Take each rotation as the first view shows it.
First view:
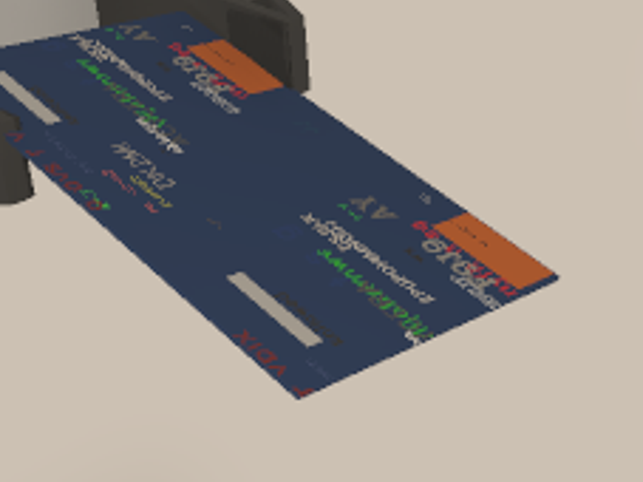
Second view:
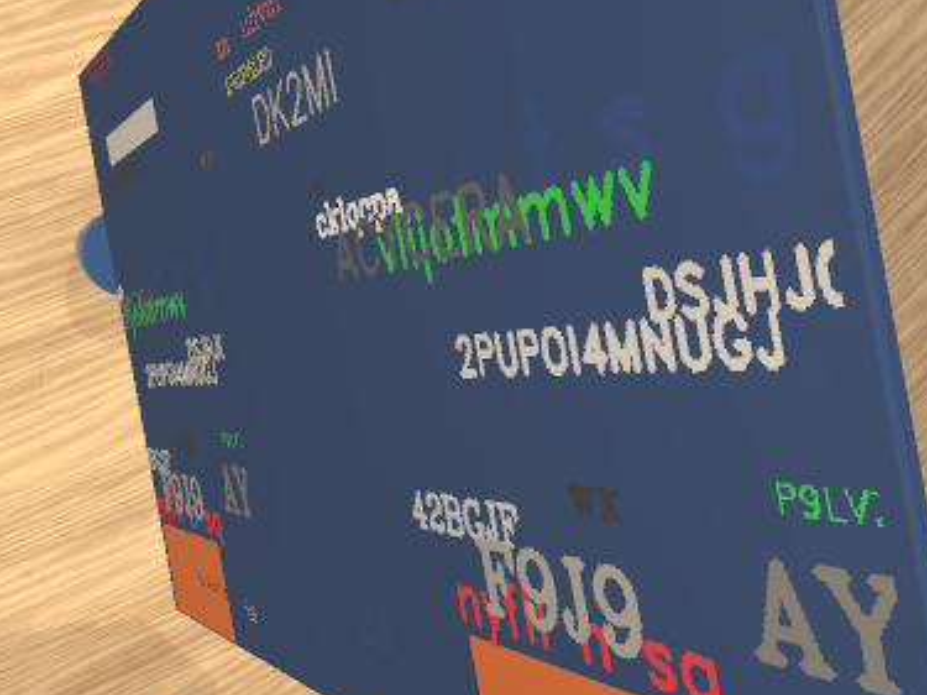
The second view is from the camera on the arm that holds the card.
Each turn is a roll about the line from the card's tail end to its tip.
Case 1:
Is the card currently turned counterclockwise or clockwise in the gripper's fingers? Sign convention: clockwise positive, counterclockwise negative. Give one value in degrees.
10
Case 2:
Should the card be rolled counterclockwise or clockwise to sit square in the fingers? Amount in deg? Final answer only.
Counterclockwise, 10°
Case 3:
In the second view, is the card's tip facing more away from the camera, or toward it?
Away
